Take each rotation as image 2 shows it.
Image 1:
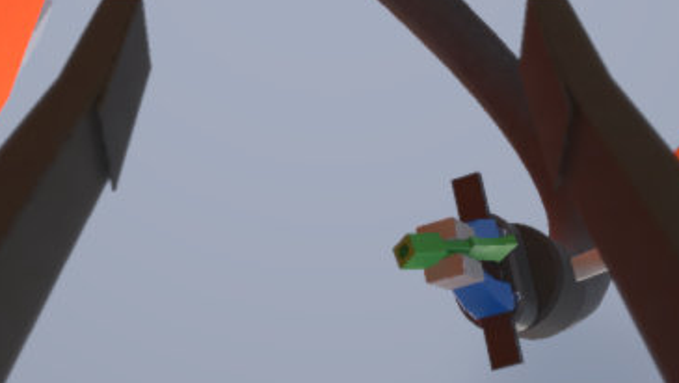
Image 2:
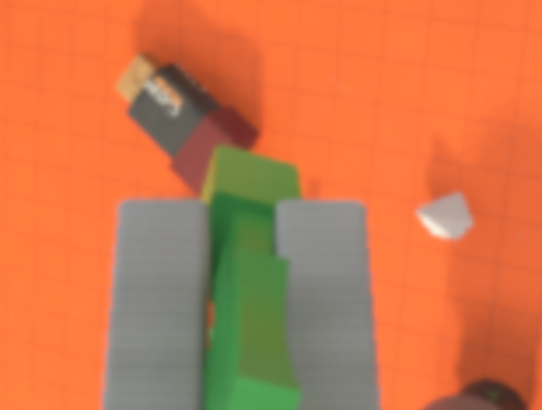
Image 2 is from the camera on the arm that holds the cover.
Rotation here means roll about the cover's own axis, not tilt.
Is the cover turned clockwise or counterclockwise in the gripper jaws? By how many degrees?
clockwise, 15°

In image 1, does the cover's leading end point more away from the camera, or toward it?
toward
